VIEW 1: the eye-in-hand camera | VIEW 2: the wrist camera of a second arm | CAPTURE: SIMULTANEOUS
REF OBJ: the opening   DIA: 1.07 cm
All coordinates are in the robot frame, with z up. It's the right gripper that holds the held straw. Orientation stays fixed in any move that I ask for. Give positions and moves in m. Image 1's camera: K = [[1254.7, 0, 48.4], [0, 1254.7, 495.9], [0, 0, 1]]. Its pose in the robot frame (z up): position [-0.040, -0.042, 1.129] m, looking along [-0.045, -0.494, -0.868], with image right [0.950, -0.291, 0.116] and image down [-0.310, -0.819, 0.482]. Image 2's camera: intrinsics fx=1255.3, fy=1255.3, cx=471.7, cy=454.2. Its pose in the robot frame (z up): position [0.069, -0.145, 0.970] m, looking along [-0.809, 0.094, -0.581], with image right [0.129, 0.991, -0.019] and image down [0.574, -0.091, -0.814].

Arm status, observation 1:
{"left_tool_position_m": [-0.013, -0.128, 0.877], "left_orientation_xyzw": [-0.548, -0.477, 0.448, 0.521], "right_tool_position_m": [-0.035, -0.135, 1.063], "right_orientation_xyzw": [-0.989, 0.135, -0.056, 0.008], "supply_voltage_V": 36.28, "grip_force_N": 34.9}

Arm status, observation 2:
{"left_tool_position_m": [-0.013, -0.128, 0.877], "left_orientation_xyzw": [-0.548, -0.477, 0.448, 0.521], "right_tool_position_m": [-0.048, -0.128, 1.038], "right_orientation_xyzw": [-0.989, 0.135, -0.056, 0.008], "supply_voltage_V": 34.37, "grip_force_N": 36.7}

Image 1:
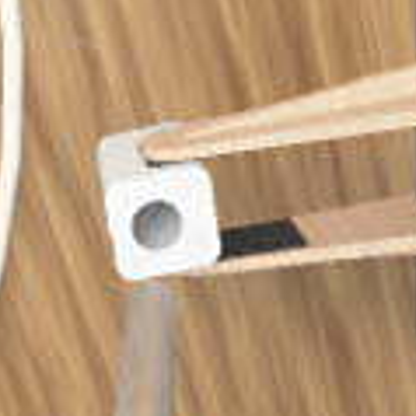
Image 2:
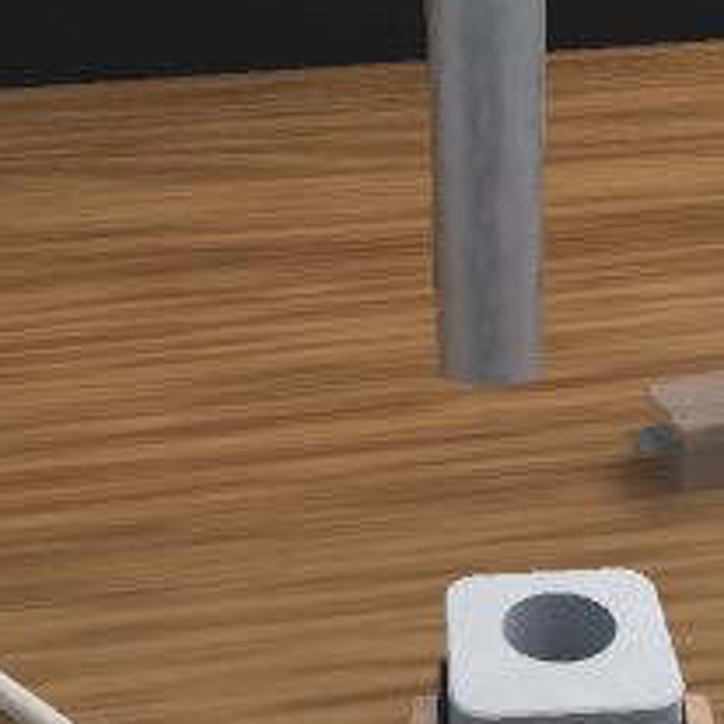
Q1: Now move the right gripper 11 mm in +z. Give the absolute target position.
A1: [-0.048, -0.128, 1.049]

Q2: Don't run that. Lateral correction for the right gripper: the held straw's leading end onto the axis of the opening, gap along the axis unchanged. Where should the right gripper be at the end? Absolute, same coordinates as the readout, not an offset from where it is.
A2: [-0.044, -0.123, 1.038]
